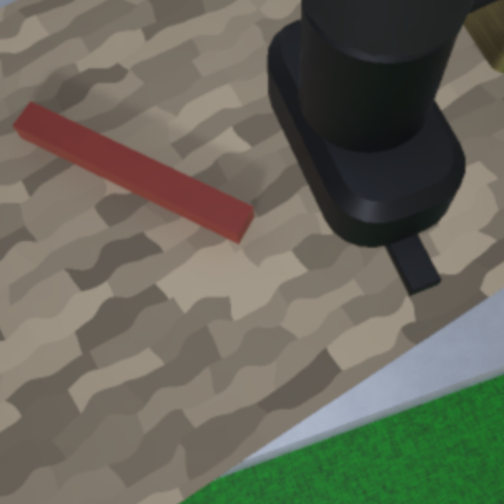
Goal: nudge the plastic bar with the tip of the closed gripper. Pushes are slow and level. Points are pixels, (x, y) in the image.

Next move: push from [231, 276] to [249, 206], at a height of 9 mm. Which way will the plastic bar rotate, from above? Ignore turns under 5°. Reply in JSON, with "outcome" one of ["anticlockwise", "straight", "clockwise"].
{"outcome": "anticlockwise"}
